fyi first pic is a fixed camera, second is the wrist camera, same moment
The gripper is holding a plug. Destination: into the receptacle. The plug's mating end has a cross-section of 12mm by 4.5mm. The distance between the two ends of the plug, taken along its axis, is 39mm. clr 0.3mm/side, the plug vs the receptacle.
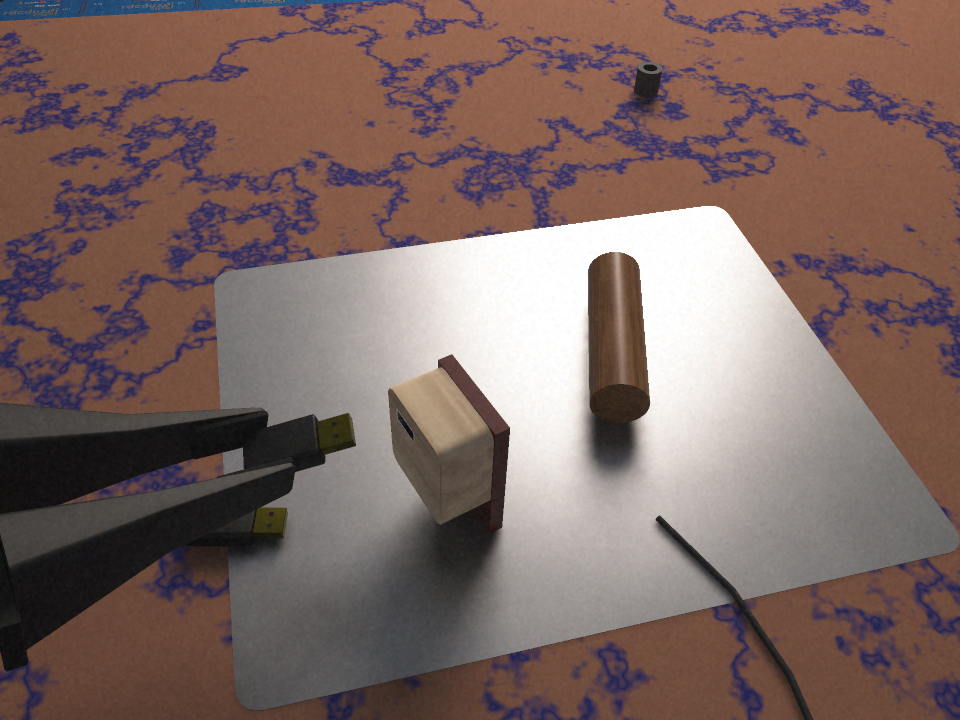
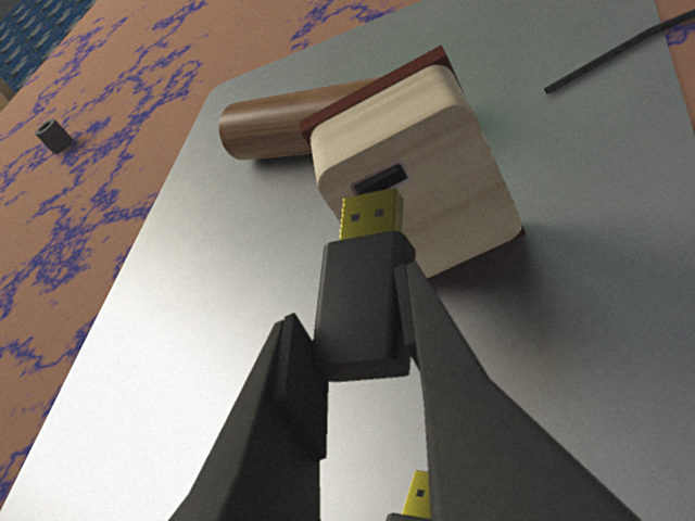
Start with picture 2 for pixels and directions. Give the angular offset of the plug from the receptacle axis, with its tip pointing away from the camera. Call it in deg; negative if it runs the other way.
-18
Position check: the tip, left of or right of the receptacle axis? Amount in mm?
Left, 2.5 mm
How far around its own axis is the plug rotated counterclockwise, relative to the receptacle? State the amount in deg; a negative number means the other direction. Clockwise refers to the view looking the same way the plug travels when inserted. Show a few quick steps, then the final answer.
Across its tip, its midline runs from (347, 203) to (400, 192)
Matched to the receptacle, that would run from (348, 204) to (399, 192)
So it's rolled about 2° clockwise
So: -2
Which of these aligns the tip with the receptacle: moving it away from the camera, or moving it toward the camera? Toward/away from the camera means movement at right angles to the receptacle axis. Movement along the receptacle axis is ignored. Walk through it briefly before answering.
Picture 2: tip at (373, 198), receptacle at (380, 182)
Picture 1: tip at (352, 429), receptacle at (405, 425)
Let g be the gap along the axis, d the offset away from picture 2's camera, and s the offset to the right in picture 2
s ≈ -2.5 mm
In picture 2 it looks 2.8 mm out along the axis: 0.56 g + 0.83 d + 0.01 s = 2.8
In picture 1 it looks 17.6 mm out along the axis: 0.96 g + 0.24 d - 0.1 s = 17.6
Solving: g = 20.7 mm, d = -10.6 mm
So: Away
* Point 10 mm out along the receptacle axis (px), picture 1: (381, 436)
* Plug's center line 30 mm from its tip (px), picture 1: (271, 452)
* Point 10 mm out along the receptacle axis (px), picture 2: (387, 205)
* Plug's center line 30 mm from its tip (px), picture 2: (363, 328)
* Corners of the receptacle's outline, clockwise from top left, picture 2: (352, 186), (399, 162), (408, 178), (362, 201)
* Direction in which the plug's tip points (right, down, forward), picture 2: [0.09, -0.87, 0.49]
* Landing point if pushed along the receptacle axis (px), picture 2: (360, 148)
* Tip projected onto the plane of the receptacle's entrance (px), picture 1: (404, 406)
